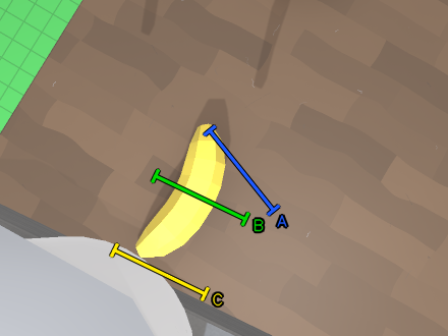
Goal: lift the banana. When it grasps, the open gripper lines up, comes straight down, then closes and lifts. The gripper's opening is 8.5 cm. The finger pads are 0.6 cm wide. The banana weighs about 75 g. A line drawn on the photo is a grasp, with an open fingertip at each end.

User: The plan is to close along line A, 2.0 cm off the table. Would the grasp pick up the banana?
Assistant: No
